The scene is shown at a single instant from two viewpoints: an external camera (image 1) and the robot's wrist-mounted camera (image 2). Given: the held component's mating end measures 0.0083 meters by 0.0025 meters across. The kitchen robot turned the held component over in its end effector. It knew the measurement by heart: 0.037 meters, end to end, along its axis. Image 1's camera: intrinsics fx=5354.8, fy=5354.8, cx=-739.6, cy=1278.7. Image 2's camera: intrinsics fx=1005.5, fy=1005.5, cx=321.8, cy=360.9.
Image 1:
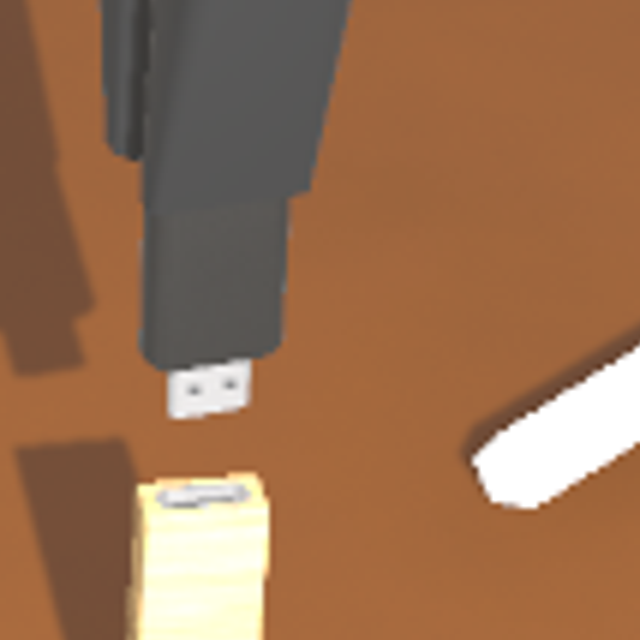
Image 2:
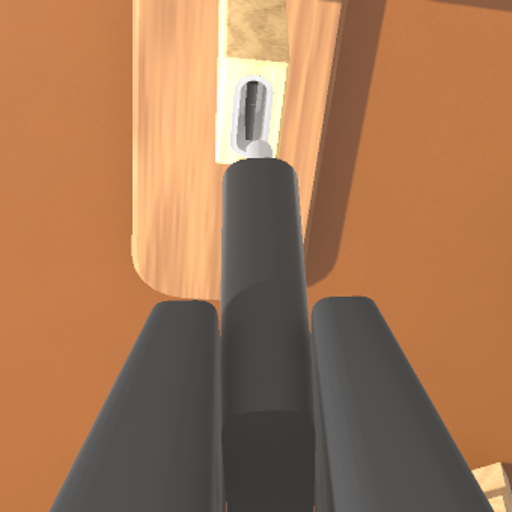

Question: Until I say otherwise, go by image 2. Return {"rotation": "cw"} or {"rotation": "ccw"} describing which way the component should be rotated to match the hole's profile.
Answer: {"rotation": "cw"}
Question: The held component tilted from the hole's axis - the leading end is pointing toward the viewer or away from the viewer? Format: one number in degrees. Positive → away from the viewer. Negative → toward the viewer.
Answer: 1
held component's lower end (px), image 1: (207, 408)
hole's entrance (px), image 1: (203, 495)
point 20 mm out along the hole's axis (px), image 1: (215, 327)
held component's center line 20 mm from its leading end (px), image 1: (215, 235)
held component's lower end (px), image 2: (259, 175)
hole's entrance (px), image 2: (251, 117)
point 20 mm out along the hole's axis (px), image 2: (253, 241)
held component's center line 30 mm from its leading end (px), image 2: (267, 405)
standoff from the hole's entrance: 10.1 mm
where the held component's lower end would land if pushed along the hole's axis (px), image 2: (258, 118)
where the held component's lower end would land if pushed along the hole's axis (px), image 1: (201, 491)
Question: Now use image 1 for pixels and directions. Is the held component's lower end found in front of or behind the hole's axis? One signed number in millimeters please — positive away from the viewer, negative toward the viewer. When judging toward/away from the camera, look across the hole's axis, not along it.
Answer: 0.7
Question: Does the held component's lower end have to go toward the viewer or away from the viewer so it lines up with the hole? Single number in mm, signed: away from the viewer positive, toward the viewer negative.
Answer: -0.7
